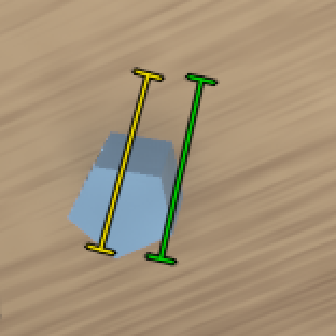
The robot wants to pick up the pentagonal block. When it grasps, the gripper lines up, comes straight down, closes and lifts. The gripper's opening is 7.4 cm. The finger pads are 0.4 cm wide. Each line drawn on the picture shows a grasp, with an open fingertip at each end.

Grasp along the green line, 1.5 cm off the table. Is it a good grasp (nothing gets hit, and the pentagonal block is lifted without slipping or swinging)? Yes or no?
No
